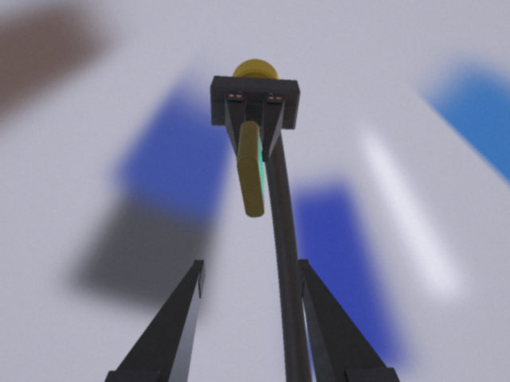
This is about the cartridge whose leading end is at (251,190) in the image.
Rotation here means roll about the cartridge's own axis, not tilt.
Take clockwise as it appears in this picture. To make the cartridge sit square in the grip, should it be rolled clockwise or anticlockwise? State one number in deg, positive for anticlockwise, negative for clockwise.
-9.9
